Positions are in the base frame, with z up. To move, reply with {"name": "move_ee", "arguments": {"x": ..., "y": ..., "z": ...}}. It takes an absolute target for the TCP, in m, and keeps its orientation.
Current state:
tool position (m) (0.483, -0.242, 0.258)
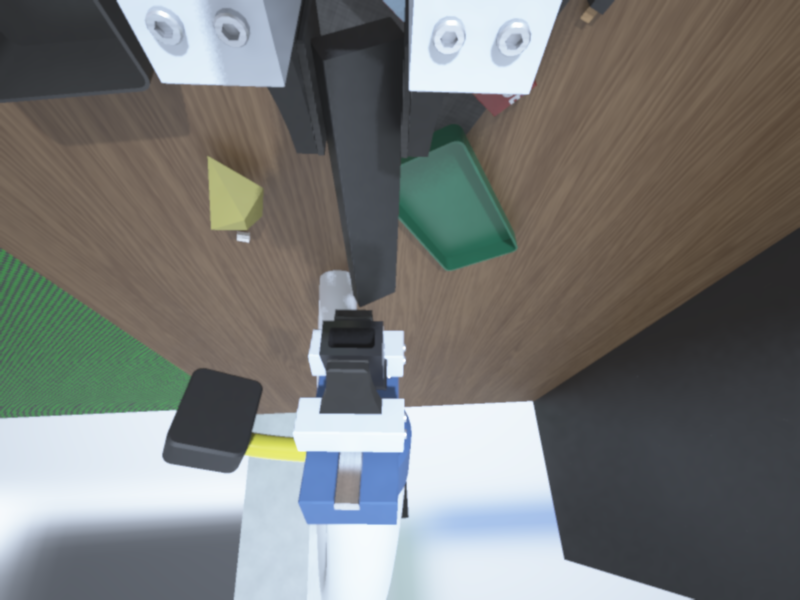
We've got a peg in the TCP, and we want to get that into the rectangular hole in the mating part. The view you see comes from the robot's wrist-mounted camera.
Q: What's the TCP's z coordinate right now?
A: 0.258
